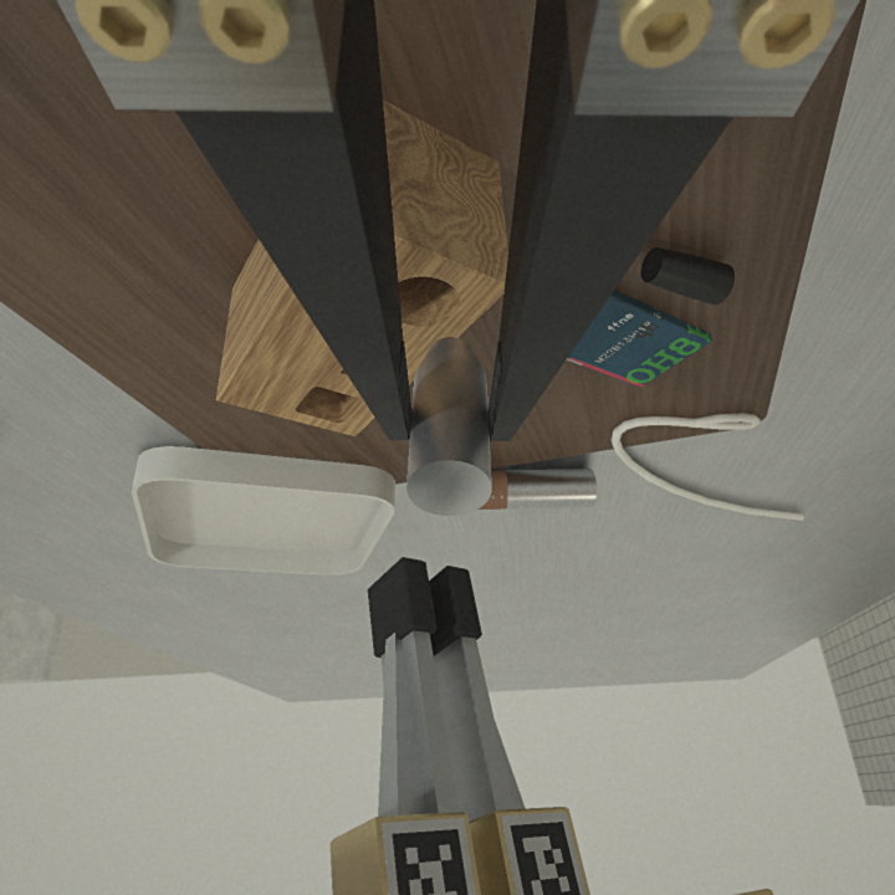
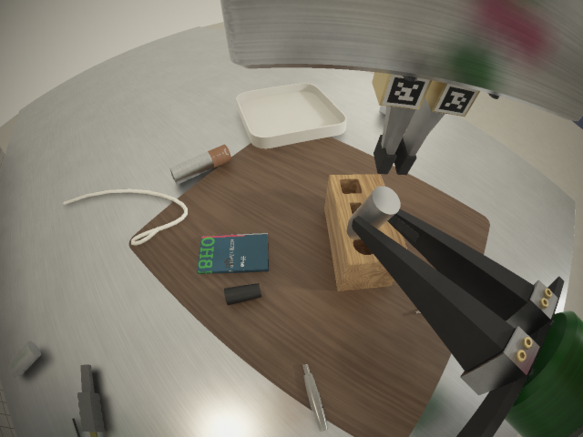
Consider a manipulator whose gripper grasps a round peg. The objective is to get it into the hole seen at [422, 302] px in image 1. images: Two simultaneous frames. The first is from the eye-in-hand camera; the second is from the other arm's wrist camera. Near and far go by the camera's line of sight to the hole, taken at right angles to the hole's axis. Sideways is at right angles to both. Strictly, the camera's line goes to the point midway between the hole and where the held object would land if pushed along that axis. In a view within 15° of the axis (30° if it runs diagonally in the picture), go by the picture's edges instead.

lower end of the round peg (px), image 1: (450, 355)
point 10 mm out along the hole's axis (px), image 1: (423, 334)
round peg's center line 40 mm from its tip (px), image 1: (449, 470)
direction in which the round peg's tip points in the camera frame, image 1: [0.01, -0.72, 0.70]
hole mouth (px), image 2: (365, 243)
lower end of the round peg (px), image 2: (354, 232)
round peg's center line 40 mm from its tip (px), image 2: (382, 204)
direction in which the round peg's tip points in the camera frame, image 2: [-0.20, 0.43, 0.88]
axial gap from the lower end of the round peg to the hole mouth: 10.9 mm
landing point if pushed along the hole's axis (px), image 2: (351, 240)
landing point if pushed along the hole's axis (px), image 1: (449, 321)

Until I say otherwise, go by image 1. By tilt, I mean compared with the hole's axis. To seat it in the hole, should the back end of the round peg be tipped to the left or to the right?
right

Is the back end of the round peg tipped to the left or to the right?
left

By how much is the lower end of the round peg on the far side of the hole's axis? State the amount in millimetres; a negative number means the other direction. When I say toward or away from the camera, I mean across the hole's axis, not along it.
8.0

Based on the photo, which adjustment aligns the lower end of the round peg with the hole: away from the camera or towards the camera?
towards

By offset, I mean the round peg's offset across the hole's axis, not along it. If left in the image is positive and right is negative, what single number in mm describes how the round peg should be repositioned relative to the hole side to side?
+6.8 mm

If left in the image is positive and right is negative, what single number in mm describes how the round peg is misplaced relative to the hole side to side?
-6.8 mm

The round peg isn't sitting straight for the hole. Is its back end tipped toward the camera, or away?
Toward

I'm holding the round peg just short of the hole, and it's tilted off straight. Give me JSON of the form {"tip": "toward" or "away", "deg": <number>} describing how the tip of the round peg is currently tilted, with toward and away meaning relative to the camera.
{"tip": "away", "deg": 16}

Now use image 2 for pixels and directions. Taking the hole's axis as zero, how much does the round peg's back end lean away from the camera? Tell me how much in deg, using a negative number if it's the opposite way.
-6

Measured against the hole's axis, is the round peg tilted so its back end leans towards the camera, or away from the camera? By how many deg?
towards, 6°
